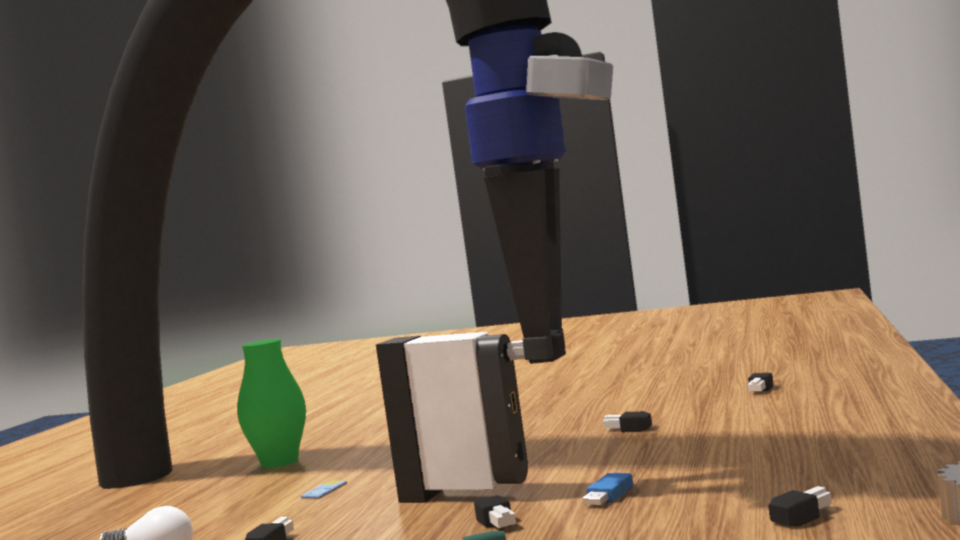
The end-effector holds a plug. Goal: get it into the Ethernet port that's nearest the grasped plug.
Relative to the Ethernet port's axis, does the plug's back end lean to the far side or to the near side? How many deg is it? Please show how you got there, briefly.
If it were straight, the plug would be seen about 66° from end-on
It's seen about 64° from end-on
Its back end leans 66 - 64 = 2° to the near side, so its tip points to the far side
=> 2° to the near side
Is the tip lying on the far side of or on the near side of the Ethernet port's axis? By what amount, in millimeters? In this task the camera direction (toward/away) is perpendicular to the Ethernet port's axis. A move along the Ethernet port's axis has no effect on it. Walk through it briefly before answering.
Tip at (510, 350), Ethernet port at (506, 352)
Gap along the axis ≈ 1.3 mm
Pushed straight in, it lands at (508, 351)
Its miss has a component of 1.9 px to the far side
Scale that way ≈ 0.61 px/mm
Offset = 1.9 / 0.61 = 3.1 mm
=> 3.1 mm to the far side
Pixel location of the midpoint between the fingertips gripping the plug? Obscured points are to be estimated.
(545, 354)
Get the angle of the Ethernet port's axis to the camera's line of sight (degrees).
66
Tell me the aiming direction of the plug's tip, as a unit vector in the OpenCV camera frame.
[-0.88, 0.13, 0.45]
